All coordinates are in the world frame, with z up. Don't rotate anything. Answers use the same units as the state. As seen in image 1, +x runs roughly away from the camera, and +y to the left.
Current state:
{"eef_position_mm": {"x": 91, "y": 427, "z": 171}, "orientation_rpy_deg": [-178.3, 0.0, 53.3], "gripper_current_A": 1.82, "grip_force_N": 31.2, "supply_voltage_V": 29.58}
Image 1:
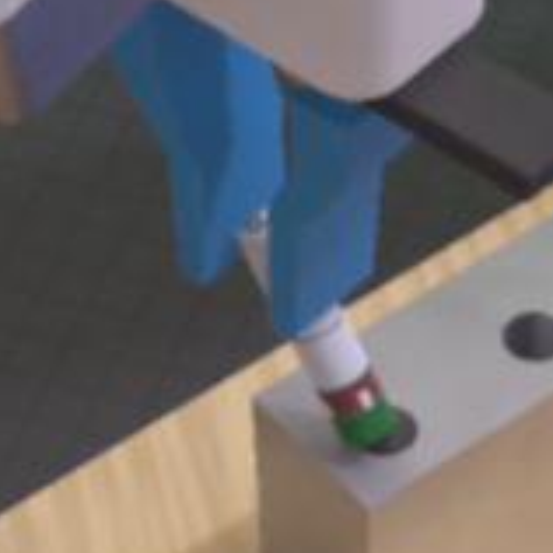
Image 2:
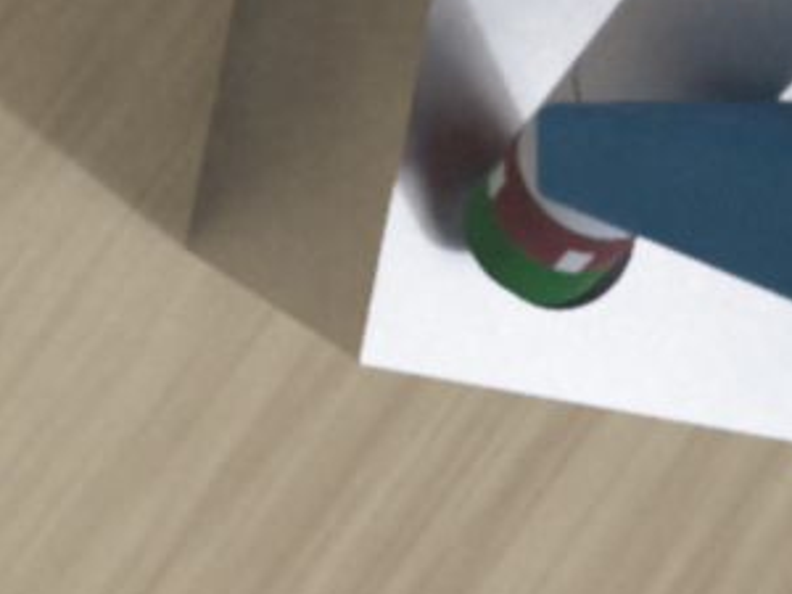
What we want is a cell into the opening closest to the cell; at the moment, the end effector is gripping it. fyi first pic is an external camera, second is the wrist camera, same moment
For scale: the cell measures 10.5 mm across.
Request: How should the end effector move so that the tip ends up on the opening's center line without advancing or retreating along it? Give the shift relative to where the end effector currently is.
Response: {"x": 3, "y": -2, "z": 0}
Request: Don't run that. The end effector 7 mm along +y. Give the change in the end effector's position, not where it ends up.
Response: {"x": 0, "y": 7, "z": 0}
